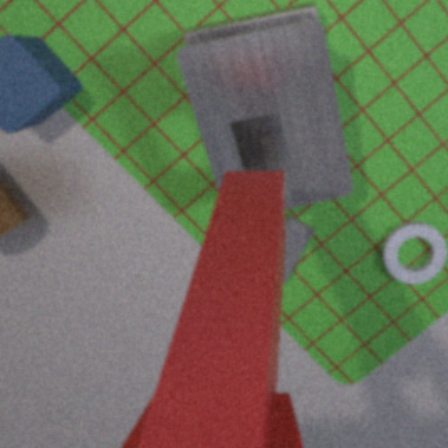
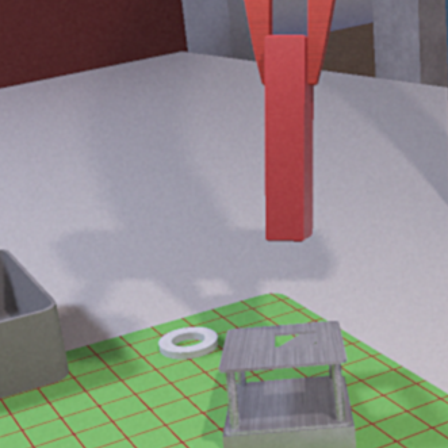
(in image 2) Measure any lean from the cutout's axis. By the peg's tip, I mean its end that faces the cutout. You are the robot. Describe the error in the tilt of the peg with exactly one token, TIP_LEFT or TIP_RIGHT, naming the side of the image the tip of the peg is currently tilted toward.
TIP_LEFT
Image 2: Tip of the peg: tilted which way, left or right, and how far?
5° to the left
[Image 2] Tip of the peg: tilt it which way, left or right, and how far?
5° to the right
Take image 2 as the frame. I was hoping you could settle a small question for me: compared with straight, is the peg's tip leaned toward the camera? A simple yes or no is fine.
Yes
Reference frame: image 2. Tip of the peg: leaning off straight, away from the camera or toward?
Toward
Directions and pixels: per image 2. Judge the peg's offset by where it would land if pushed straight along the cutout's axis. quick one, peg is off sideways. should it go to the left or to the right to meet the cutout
to the left
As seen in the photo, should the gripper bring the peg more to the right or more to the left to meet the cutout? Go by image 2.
It should bring it more to the left.
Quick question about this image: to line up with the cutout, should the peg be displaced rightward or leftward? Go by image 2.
It should be displaced leftward.
